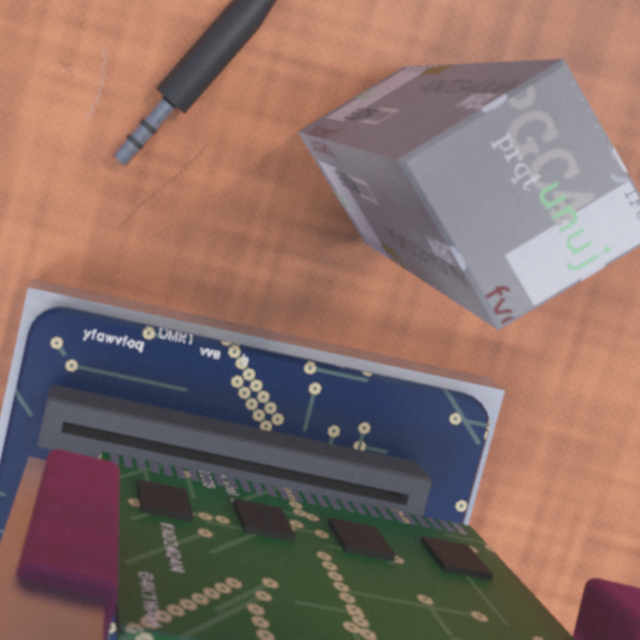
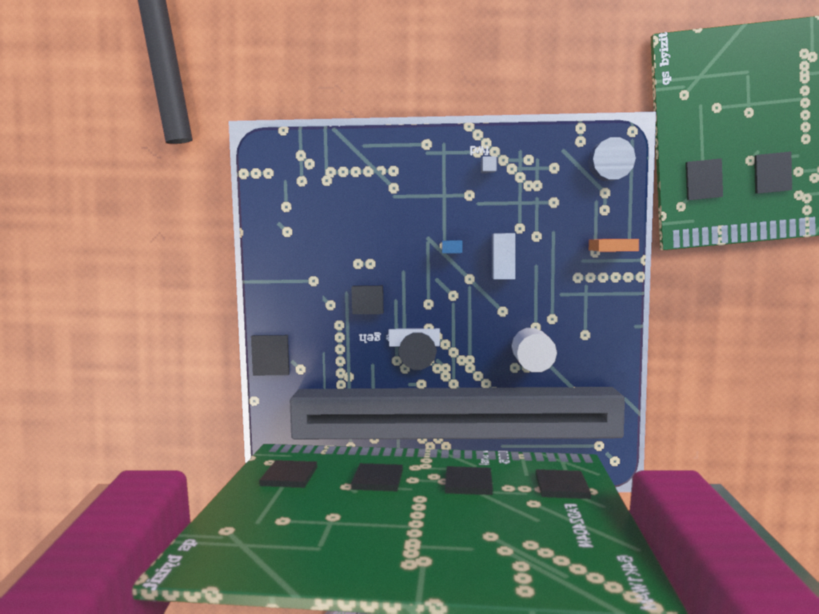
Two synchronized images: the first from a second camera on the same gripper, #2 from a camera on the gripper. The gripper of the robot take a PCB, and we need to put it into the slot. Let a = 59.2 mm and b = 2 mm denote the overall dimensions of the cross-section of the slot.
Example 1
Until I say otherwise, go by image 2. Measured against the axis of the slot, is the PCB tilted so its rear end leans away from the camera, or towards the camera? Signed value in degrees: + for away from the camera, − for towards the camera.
1
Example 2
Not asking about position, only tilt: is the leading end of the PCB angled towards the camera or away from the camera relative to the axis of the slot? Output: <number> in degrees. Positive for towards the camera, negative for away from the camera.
1
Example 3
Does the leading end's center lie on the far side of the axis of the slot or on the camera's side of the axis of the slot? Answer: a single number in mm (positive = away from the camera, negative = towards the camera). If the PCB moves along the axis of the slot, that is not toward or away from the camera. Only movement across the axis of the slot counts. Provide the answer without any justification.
2
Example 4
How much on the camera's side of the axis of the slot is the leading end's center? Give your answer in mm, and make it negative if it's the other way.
-2
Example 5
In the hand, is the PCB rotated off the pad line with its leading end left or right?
Right
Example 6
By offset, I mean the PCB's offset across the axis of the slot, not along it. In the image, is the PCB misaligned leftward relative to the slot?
Yes
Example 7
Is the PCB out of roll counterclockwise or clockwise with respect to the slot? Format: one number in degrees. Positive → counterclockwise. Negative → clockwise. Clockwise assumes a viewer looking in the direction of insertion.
-1
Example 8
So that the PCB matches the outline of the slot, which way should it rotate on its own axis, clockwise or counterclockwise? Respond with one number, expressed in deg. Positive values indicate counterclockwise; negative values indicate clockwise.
1
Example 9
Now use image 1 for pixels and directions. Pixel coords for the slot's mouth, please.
(235, 463)
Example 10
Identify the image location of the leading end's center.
(287, 493)
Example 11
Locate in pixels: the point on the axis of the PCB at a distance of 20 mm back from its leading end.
(325, 562)
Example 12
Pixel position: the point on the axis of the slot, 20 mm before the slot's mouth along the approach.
(253, 521)
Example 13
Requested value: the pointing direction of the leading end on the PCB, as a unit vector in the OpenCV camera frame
[-0.07, -0.10, 0.99]
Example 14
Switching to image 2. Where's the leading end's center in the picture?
(426, 452)
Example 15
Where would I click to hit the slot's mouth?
(455, 418)
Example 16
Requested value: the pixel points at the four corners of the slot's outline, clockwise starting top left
(309, 414), (604, 412), (604, 422), (309, 423)
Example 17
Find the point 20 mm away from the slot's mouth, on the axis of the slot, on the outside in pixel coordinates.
(461, 455)
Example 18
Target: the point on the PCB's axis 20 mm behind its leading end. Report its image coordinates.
(417, 504)
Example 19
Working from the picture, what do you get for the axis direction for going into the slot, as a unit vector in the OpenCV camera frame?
[0.03, -0.12, 0.99]
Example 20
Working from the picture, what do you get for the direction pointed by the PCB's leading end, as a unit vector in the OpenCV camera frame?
[0.09, -0.13, 0.99]
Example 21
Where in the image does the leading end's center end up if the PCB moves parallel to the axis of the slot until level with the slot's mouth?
(426, 429)
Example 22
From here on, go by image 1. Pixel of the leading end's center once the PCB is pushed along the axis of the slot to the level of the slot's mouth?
(273, 458)
